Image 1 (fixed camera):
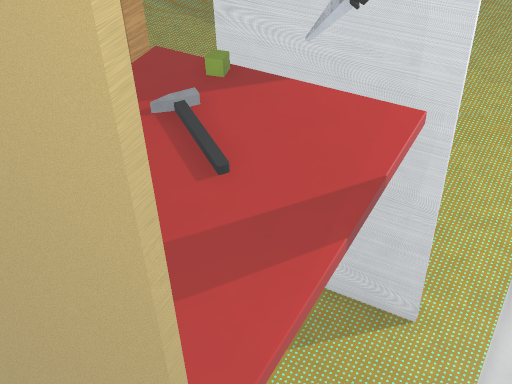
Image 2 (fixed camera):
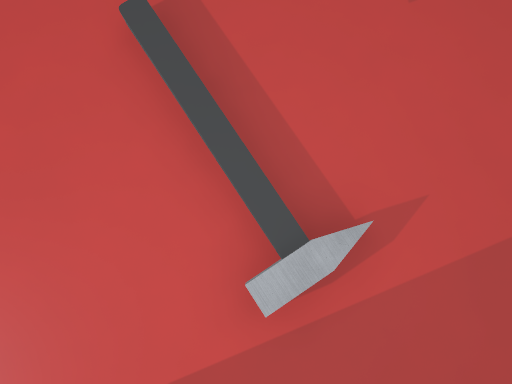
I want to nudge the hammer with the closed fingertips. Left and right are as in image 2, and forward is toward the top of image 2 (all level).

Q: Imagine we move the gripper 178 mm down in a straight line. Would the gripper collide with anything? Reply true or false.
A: true
